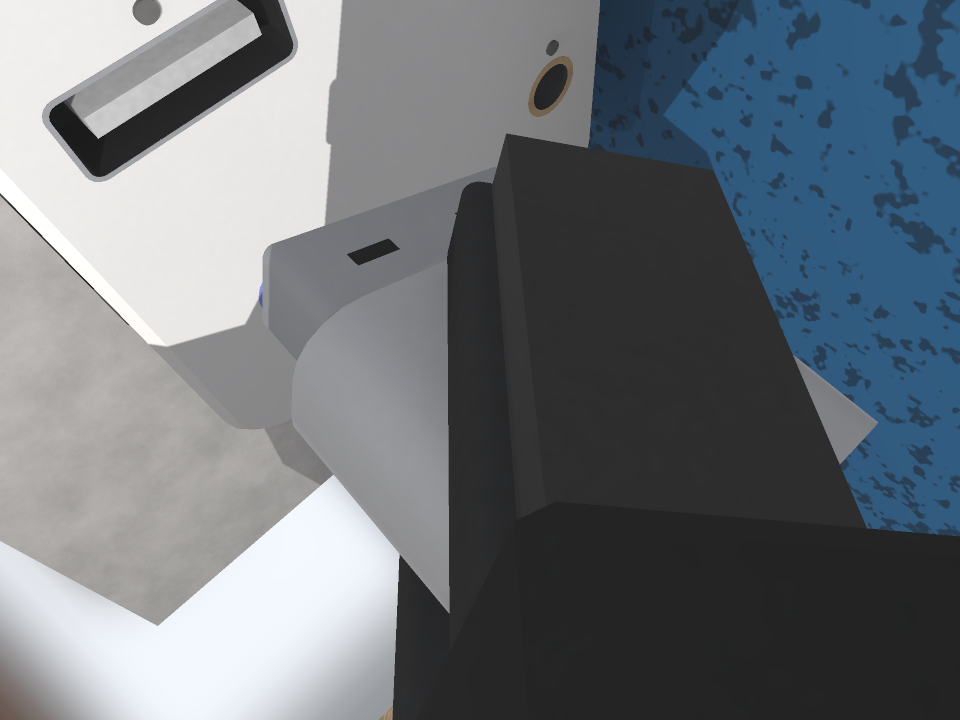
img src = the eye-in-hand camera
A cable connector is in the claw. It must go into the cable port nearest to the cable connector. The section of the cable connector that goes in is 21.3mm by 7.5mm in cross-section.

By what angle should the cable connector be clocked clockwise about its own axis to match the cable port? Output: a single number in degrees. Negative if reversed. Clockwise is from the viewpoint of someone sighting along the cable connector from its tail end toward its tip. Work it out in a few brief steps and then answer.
Across its tip, its midline runs from (260, 288) to (488, 201)
Matched to the cable port, that would run from (270, 325) to (492, 162)
So it's rolled about 22° clockwise
Final answer: -22
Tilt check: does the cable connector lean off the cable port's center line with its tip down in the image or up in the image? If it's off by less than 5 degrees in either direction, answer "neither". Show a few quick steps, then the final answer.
Tip at (387, 239)
10 mm back along its center line: (474, 322)
If it were straight, that would be at (477, 320)
The difference has a component of 3.8 px down in the image
At about 14.37 px/mm, that's 3.8 / 14.37 = 0.3 mm
Its tail end leans asin(0.3 / 10) = 2° that way, so its tip points up in the image
Final answer: neither
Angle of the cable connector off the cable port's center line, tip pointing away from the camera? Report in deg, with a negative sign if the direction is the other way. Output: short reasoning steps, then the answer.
If it were straight, the cable connector would be seen about 56° from end-on
It's seen about 56° from end-on
Its tail end leans 56 - 56 = 0°
Final answer: 0
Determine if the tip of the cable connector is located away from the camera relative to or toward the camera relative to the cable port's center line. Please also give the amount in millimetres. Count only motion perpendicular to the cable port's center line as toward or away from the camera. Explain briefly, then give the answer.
Tip at (387, 239), cable port at (182, 79)
Gap along the axis ≈ 25.0 mm
Pushed straight in, it lands at (206, 80)
Its miss has a component of 19.0 px away from the camera
Scale that way ≈ 10.18 px/mm
Offset = 19.0 / 10.18 = 1.9 mm
Final answer: 1.9 mm away
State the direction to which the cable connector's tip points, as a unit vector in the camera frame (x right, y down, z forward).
[-0.66, -0.64, 0.39]
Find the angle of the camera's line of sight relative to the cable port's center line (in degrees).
39
